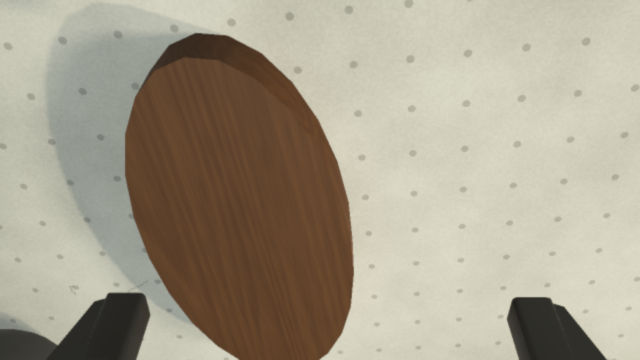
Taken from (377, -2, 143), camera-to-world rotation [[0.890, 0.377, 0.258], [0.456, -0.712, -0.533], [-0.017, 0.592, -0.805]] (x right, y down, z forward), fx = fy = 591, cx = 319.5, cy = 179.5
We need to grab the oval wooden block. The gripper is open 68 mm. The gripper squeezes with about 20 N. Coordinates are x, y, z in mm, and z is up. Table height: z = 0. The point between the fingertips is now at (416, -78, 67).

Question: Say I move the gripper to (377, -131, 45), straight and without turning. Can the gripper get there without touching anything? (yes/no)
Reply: yes

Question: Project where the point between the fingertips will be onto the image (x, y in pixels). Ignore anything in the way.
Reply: (92, 315)
